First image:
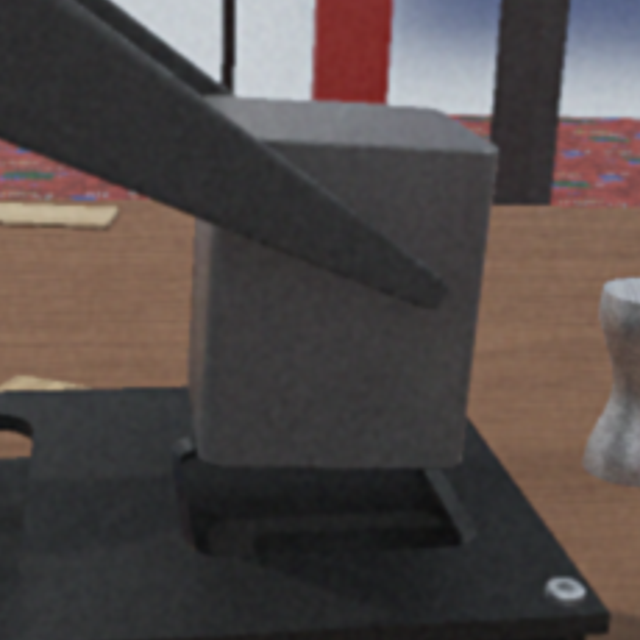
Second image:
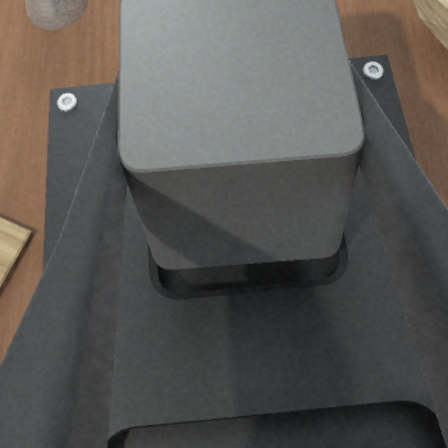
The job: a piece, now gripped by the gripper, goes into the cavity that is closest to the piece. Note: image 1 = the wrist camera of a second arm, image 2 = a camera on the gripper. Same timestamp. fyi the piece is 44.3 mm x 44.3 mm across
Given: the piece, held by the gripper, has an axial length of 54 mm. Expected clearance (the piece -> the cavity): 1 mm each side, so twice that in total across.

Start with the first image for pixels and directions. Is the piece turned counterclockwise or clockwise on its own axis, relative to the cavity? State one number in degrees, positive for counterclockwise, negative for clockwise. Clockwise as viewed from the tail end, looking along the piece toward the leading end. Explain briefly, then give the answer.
Across its leading end, its midline runs from [191, 415] to [435, 419]
Matched to the cavity, that would run from [192, 416] to [435, 418]
So it's rolled about 1° clockwise
Answer: -1
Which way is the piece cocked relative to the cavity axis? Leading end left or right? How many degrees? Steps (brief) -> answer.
Leading end at [315, 417]
50 mm back along its center line: [338, 141]
If it were straight, that would be at [327, 141]
The difference has a component of 11.1 px right
At about 5.96 px/mm, that's 11.1 / 5.96 = 1.9 mm
Its tail end leans asin(1.9 / 50) = 2° that way, so its leading end points left
Answer: left, 2°
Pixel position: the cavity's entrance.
[314, 486]
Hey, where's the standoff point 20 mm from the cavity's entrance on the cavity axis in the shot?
[318, 383]
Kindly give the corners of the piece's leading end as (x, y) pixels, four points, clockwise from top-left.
[185, 372], [410, 377], [466, 470], [199, 467]
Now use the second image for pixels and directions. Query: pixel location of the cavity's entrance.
[240, 194]
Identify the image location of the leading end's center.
[239, 175]
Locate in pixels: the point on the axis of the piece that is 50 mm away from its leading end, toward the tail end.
[232, 67]
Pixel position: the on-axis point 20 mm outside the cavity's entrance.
[238, 164]
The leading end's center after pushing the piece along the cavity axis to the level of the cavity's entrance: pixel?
[240, 195]
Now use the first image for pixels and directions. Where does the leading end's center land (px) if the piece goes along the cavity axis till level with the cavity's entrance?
[312, 486]
